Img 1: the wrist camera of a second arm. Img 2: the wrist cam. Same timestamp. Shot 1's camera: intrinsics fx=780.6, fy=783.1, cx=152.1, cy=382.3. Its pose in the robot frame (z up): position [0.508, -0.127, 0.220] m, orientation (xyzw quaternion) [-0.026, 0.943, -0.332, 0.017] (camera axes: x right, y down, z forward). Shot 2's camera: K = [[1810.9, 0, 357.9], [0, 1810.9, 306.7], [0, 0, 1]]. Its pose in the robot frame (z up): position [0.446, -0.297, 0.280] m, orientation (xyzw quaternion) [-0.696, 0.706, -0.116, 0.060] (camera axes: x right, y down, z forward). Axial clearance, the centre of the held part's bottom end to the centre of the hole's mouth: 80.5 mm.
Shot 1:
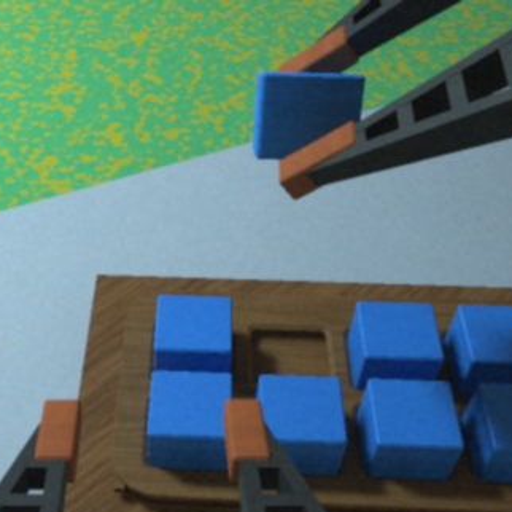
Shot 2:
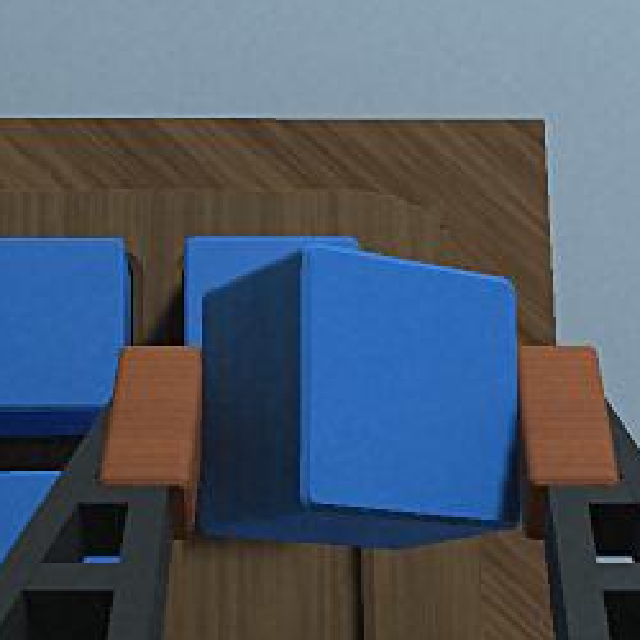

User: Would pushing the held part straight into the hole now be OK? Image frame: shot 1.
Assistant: Not yet. Tilt the held part's back end 4° right and 29° to the near side, pivoting on its bottom. Move the held part 7.0 mm right. Then guide it straight in.

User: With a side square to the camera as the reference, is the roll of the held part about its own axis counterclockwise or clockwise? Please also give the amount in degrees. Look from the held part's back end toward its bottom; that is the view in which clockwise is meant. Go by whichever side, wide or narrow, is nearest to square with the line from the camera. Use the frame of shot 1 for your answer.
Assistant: 6° counterclockwise
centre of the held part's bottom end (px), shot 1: (301, 155)
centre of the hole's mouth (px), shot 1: (290, 355)
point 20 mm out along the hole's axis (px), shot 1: (298, 315)
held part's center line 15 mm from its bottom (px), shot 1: (306, 96)
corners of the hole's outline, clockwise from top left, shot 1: (251, 326), (326, 329), (332, 387), (252, 384)
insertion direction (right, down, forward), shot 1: [0.02, 0.63, 0.78]
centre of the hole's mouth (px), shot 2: (272, 570)
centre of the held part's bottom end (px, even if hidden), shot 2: (304, 422)
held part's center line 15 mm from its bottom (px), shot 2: (385, 397)
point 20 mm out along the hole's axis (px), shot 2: (277, 555)
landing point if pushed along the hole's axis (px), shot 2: (277, 523)
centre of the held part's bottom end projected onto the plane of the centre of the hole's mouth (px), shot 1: (270, 353)

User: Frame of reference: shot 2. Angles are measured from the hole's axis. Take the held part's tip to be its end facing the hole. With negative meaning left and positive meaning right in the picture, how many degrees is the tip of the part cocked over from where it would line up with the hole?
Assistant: -29°

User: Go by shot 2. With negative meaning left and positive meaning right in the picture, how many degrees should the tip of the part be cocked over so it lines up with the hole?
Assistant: 29°
